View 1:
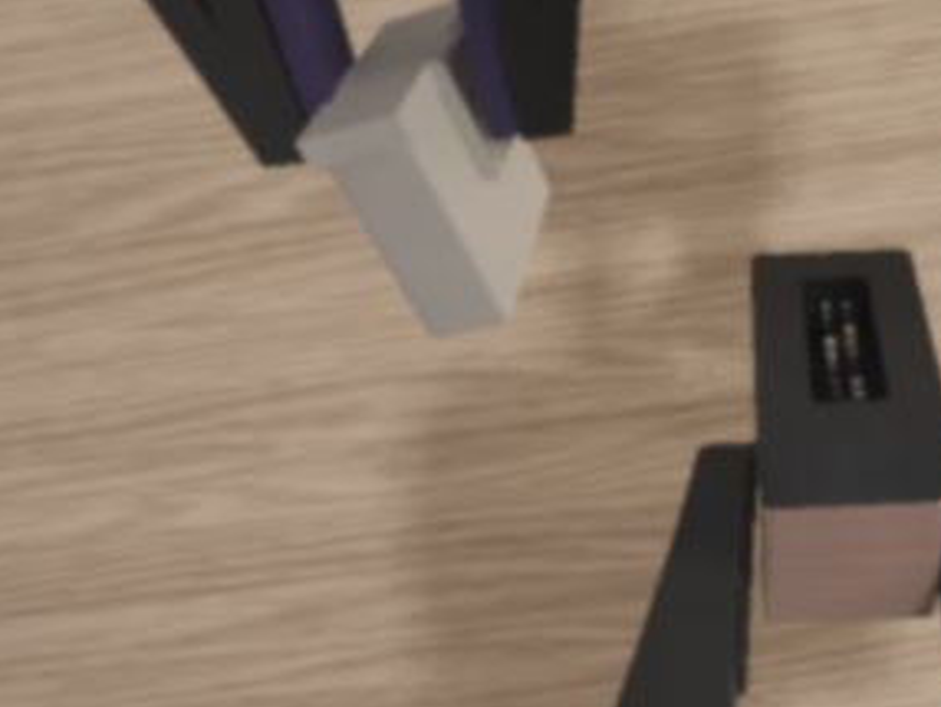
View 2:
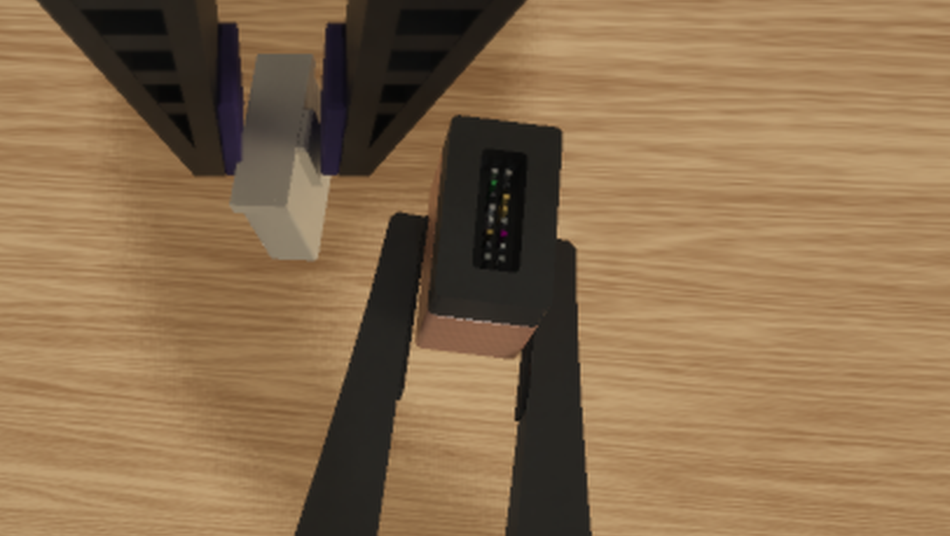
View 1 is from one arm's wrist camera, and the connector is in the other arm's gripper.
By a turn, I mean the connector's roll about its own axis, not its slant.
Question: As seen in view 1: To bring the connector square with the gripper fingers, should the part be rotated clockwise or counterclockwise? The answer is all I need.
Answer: counterclockwise

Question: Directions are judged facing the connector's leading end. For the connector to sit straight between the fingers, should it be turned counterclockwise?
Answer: no

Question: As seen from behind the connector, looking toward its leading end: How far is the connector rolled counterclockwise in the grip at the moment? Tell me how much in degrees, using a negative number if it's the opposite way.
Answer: -9.1

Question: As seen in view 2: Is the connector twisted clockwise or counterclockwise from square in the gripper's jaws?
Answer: clockwise

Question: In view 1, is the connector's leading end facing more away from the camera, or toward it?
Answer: away
